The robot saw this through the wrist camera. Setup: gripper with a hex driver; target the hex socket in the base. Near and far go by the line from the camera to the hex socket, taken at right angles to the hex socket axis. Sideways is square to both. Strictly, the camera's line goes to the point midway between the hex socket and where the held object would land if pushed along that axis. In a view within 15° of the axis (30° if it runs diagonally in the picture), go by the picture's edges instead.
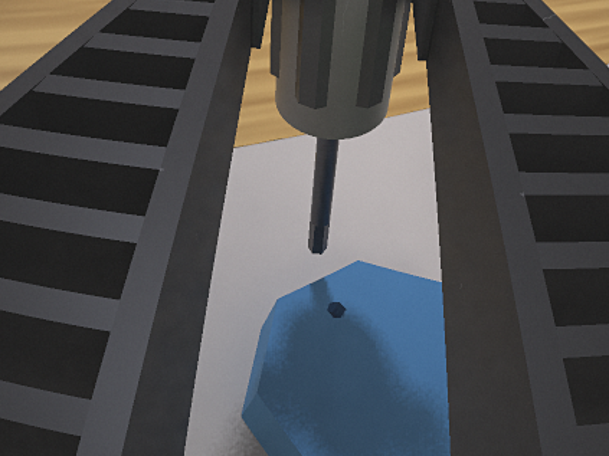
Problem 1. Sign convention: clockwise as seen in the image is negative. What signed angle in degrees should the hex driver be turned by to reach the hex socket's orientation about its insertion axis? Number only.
17
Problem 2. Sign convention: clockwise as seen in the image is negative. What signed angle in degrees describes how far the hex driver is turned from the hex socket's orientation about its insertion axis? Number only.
-17
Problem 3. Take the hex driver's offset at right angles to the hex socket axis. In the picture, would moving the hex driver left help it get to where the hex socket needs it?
No
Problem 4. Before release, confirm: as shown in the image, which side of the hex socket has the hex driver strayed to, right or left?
Left
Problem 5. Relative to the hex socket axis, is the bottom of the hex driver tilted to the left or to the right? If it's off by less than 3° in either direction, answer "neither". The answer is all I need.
Right
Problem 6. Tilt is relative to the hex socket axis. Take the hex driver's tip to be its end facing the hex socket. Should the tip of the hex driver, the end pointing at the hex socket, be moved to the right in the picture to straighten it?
No
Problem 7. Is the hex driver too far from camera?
Yes
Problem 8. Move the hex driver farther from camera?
No
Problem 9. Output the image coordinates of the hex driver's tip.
(317, 248)
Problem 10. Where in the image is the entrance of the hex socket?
(336, 309)
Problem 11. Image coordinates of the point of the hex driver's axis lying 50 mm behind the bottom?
(335, 66)
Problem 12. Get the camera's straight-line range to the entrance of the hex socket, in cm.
15.8 cm
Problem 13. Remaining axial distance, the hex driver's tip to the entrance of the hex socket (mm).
7.9 mm
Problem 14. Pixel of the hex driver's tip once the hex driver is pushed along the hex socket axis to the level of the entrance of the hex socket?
(306, 267)
